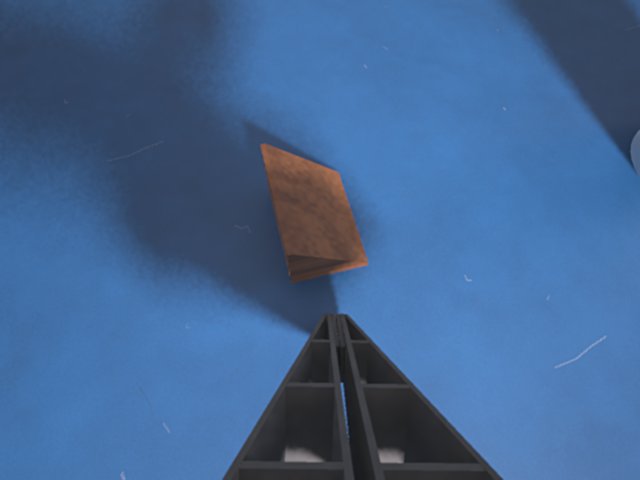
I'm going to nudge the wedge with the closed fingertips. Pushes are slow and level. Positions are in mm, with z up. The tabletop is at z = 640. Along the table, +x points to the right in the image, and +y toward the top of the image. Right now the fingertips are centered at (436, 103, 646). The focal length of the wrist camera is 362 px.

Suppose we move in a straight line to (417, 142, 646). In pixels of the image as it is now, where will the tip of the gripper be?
(289, 240)

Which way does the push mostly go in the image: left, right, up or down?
up

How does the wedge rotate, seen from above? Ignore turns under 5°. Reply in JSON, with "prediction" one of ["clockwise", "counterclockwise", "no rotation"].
{"prediction": "clockwise"}

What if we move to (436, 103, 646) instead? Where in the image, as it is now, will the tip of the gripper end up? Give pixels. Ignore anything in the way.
(335, 329)

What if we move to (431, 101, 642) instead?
(320, 335)
